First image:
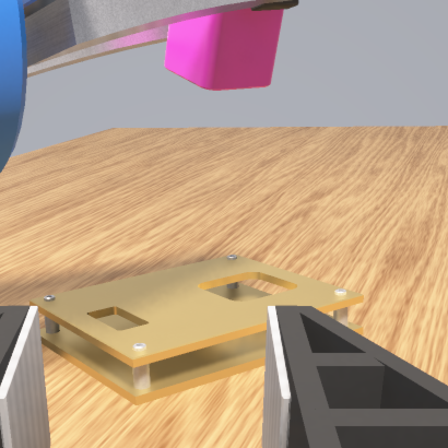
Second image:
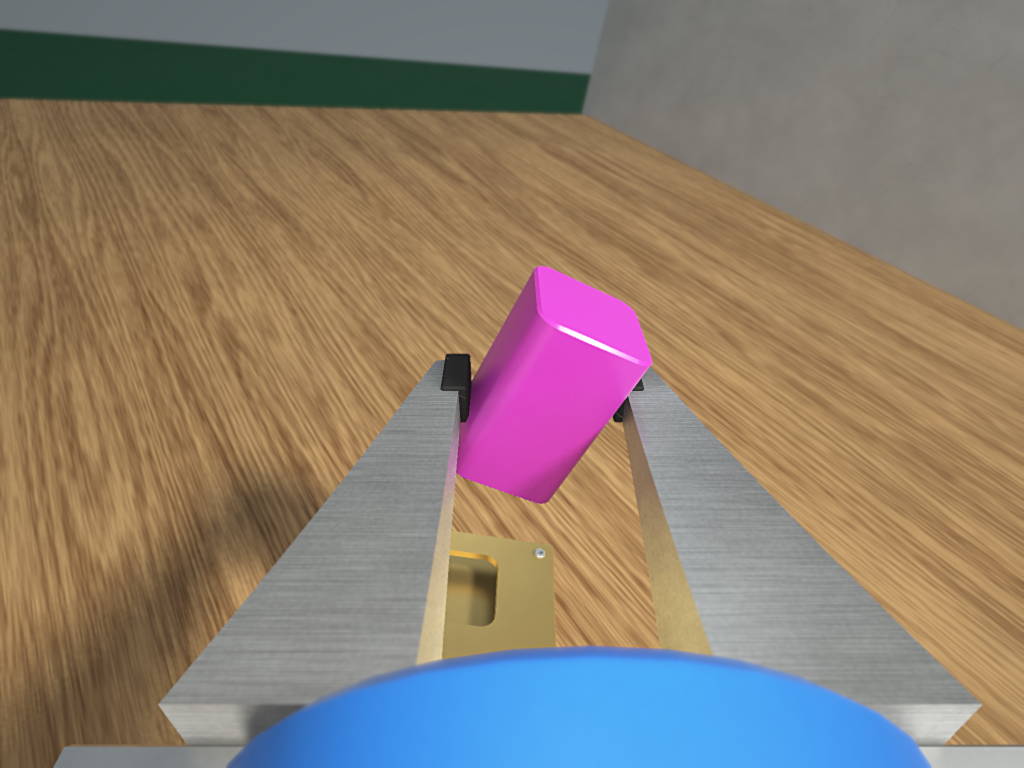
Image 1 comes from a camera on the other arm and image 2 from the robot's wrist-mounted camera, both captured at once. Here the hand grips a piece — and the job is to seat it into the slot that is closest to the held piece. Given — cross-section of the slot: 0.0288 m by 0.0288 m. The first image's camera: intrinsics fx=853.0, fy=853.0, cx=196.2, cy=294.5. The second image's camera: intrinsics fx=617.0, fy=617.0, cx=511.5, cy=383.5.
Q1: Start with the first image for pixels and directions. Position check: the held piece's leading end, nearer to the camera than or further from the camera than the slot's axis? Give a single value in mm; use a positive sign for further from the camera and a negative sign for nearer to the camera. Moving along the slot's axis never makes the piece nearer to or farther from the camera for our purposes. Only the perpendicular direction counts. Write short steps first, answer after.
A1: The first image: bottom at (217, 76), slot at (247, 285)
The second image: bottom at (500, 454), slot at (456, 585)
Let g be the gap along the axis, d the offset away from the first image's camera, and s the offset to the right in the first image
s ≈ -7.9 mm
In the first image it looks 68.4 mm out along the axis: 0.96 g + 0.29 d = 68.4
In the second image it looks 4.0 mm across the axis (right is positive): -0.86 d + 0.52 s = 4.0
Solving: g = 74.1 mm, d = -9.4 mm
So: -9.4

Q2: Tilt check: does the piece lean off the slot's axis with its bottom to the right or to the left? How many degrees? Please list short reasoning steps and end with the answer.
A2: Bottom at (217, 76)
10 mm back along its center line: (221, 45)
If it were straight, that would be at (215, 44)
The difference has a component of 5.8 px to the right
At about 3.12 px/mm, that's 5.8 / 3.12 = 1.9 mm
Its upper end leans asin(1.9 / 10) = 11° that way, so its bottom points to the left
So: Left, 11°

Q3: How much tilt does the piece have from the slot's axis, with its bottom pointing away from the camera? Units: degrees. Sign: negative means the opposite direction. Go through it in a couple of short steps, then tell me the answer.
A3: If it were straight, the piece would be seen about 87° from end-on
It's seen about 75° from end-on
Its upper end leans 87 - 75 = 12° nearer to the camera, so its bottom points further from the camera
So: 12

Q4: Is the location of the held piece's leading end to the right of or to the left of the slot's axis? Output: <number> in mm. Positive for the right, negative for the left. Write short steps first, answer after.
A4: Bottom at (217, 76), slot at (247, 285)
Gap along the axis ≈ 74.4 mm
Pushed straight in, it lands at (225, 294)
Its miss has a component of 22.2 px to the left
Scale that way ≈ 2.81 px/mm
Offset = 22.2 / 2.81 = 7.9 mm
So: -7.9

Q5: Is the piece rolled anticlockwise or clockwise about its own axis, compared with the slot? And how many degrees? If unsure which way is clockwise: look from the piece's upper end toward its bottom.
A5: Anticlockwise, 2°
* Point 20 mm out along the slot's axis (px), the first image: (245, 231)
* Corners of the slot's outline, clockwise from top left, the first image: (192, 285), (254, 270), (303, 286), (239, 303)
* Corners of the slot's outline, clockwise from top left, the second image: (420, 545), (499, 556), (495, 628), (407, 616)
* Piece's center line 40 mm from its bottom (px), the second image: (577, 334)
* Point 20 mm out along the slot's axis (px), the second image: (464, 548)
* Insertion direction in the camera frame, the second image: [-0.18, 0.79, 0.59]
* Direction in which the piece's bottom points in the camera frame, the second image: [-0.44, 0.73, 0.51]
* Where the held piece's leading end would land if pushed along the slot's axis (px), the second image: (461, 617)

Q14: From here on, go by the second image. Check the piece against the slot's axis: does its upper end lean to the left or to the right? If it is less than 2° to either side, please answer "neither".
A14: Right
